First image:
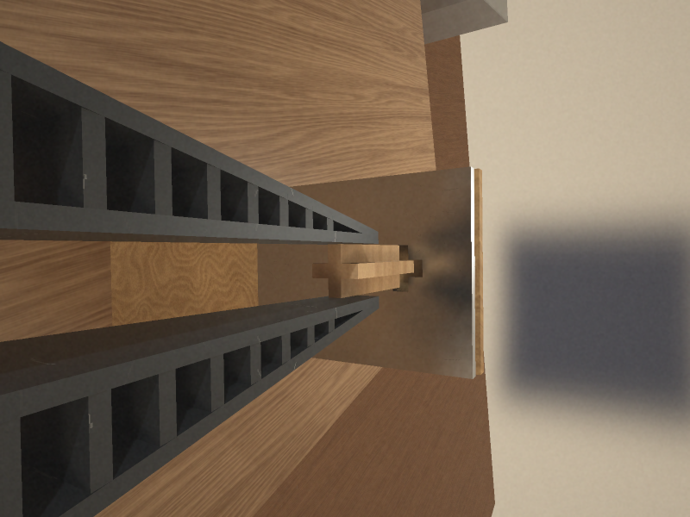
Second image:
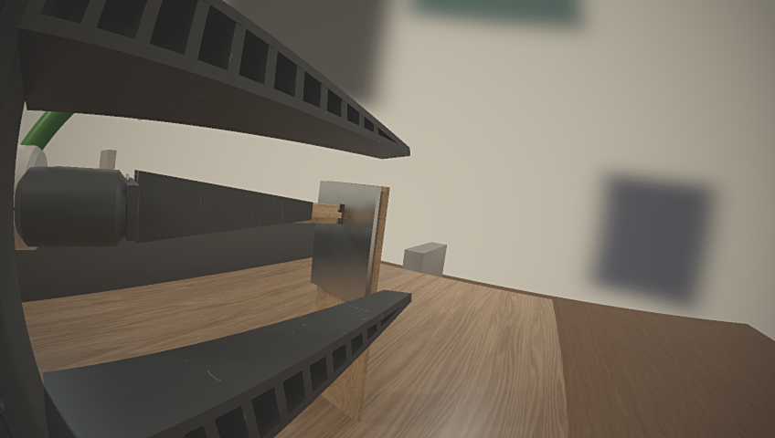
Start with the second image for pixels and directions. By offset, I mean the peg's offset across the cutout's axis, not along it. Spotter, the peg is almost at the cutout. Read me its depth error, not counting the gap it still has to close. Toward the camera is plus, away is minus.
-0.9 mm
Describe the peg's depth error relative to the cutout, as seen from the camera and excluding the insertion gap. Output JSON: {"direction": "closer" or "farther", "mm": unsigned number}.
{"direction": "farther", "mm": 0.9}
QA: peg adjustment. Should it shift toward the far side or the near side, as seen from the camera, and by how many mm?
Near side, 0.9 mm
